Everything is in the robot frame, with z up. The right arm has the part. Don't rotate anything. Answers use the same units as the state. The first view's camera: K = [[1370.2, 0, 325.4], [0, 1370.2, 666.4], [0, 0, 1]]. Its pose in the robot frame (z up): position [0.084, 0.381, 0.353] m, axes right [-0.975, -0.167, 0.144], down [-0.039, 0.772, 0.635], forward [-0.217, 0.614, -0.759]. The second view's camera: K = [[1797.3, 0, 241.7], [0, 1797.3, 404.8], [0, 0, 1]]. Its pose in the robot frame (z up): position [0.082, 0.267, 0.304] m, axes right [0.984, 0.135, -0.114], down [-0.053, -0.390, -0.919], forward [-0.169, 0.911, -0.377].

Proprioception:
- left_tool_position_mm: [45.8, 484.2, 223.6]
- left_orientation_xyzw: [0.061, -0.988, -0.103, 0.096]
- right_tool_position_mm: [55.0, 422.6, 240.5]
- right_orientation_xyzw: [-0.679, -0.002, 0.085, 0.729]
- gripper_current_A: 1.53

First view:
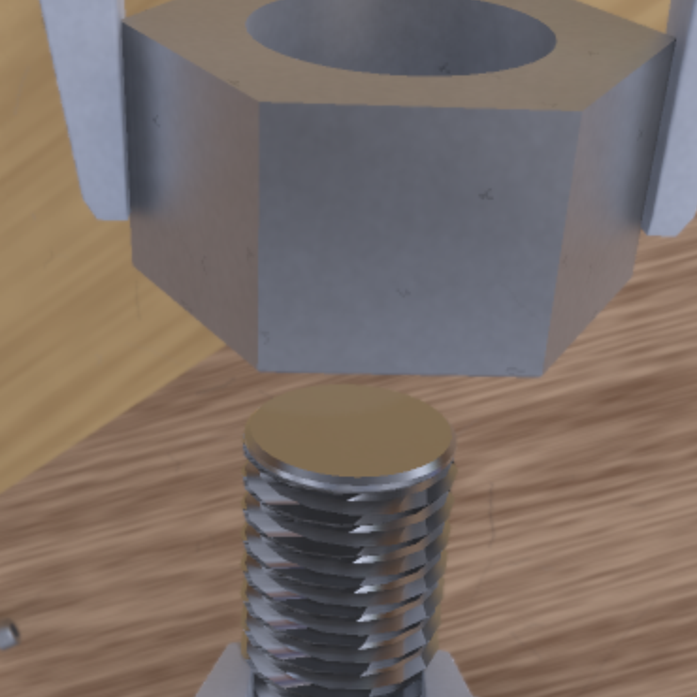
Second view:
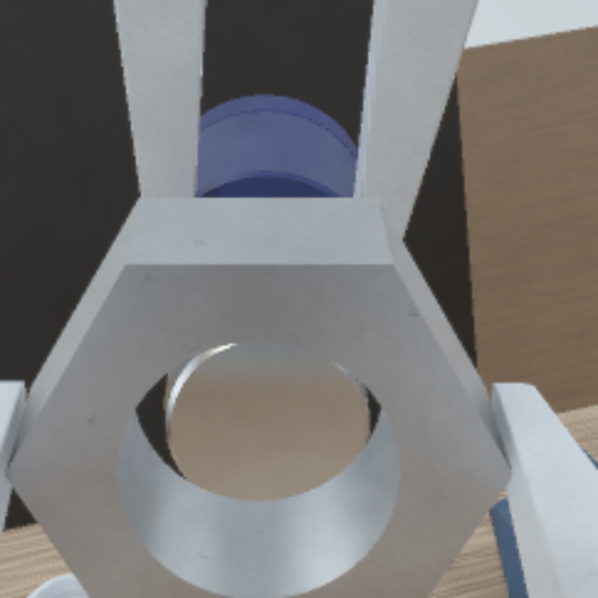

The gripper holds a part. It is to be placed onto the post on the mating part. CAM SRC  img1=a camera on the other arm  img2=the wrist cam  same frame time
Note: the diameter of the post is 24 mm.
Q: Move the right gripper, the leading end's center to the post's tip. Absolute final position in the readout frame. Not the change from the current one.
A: [51.4, 446.0, 226.0]
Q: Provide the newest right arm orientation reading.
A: [-0.679, -0.002, 0.085, 0.729]
